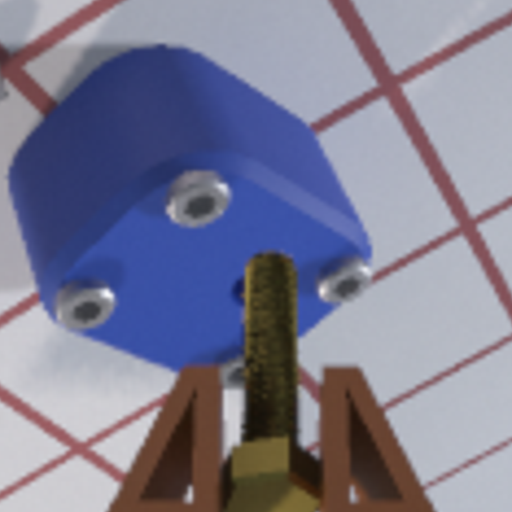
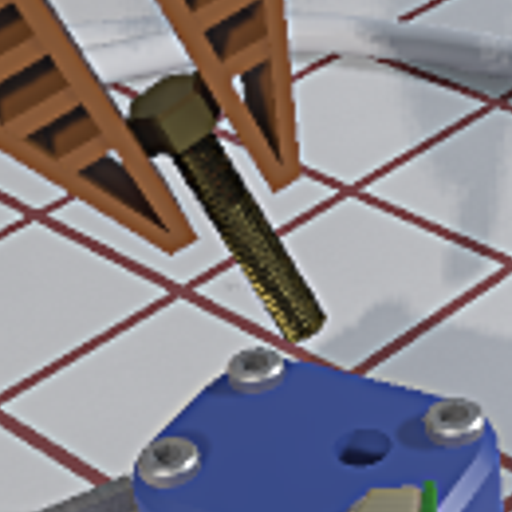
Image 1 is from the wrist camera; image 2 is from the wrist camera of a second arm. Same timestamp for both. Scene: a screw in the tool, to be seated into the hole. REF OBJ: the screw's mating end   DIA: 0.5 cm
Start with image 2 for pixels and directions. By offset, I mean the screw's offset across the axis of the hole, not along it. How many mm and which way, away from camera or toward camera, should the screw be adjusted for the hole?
11 mm toward the camera.
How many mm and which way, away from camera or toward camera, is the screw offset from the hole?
11 mm away from the camera.
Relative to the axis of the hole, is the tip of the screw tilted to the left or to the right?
Right
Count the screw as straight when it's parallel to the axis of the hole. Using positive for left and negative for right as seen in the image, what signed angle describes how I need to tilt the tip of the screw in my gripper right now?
19.9°
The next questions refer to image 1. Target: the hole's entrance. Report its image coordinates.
[257, 288]
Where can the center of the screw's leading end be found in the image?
[270, 268]
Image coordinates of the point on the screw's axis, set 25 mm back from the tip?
[270, 476]
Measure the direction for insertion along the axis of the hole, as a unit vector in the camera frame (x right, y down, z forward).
[-0.32, -0.81, 0.49]
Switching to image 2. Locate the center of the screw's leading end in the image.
[306, 327]
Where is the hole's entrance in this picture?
[362, 447]
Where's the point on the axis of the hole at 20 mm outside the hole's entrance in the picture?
[337, 279]
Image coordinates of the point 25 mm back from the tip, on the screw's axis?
[179, 124]
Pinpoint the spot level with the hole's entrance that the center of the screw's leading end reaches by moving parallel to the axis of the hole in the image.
[315, 386]
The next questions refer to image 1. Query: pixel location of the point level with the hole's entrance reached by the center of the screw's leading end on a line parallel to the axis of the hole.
[246, 214]
